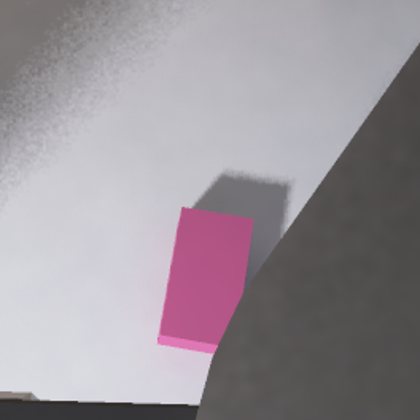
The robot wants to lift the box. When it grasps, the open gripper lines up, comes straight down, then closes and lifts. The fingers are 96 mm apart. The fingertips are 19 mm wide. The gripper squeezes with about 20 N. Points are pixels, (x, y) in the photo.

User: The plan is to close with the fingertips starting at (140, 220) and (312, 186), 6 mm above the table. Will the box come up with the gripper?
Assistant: No
